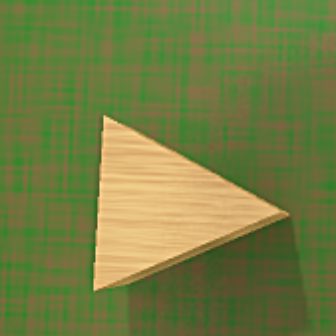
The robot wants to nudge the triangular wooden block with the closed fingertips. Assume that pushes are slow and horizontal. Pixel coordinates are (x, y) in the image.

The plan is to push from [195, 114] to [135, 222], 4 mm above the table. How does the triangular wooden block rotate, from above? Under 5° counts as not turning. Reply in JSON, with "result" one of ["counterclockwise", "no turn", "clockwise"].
{"result": "counterclockwise"}
